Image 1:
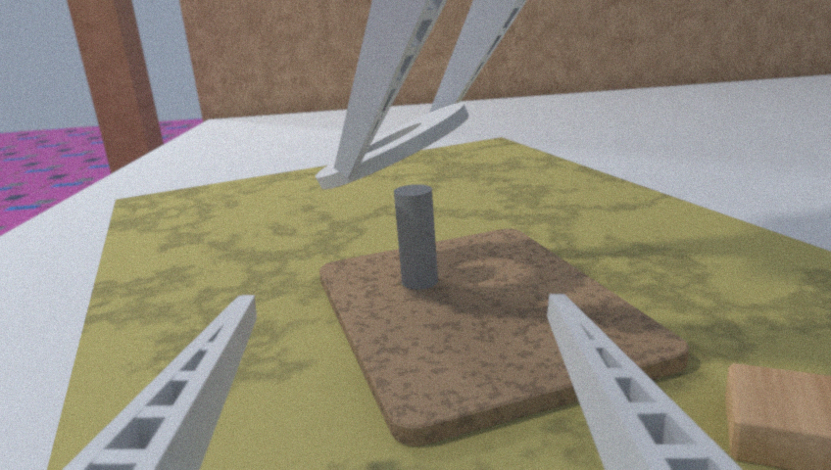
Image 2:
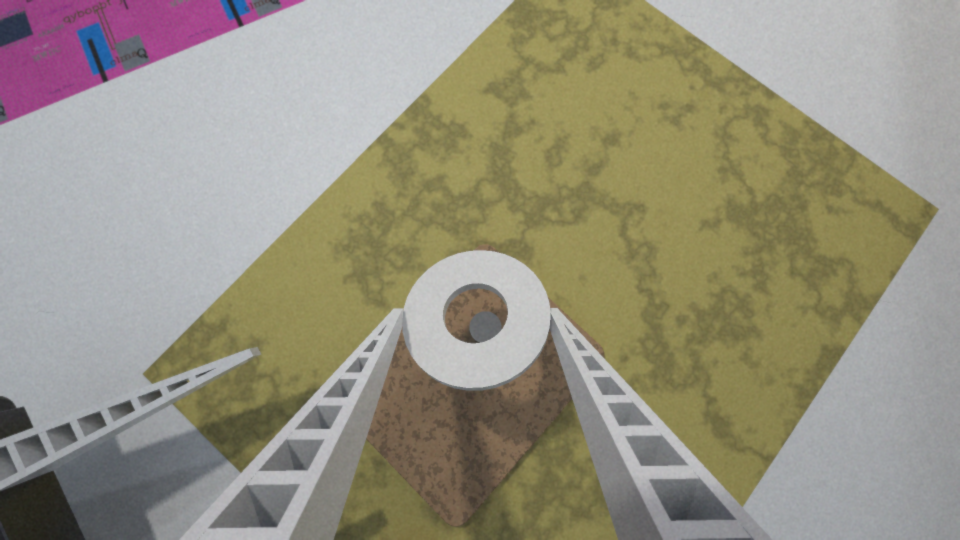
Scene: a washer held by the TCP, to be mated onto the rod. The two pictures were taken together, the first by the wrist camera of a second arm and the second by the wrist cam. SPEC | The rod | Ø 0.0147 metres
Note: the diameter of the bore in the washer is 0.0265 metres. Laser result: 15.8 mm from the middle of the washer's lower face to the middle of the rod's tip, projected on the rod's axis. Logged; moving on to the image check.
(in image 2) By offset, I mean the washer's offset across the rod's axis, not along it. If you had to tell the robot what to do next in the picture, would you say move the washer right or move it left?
I'd say move it right.
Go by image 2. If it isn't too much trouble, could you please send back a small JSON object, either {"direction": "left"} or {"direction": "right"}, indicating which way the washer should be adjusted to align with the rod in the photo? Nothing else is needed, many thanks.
{"direction": "right"}
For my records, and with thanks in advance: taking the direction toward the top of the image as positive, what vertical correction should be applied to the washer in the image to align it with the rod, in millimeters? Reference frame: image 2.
-4.0 mm
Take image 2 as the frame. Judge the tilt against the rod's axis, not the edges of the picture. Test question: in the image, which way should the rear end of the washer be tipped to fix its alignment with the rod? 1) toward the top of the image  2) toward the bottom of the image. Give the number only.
2
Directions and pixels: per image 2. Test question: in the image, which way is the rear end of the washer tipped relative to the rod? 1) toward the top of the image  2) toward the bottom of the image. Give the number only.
1
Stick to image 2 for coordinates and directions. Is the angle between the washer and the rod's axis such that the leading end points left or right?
Right
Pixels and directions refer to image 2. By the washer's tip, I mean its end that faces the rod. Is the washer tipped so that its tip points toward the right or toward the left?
Its tip points toward the right.
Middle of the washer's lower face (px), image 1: [394, 151]
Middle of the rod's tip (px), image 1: [412, 189]
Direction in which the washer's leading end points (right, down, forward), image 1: [0.43, 0.87, 0.25]
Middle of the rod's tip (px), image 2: [485, 327]
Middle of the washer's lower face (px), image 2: [476, 316]
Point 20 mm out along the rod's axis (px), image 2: [486, 326]
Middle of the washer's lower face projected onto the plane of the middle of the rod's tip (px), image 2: [476, 318]
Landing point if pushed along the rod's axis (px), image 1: [398, 192]
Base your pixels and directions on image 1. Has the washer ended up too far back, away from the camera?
No
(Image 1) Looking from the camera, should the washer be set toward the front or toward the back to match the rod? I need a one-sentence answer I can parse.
It should be set toward the back.
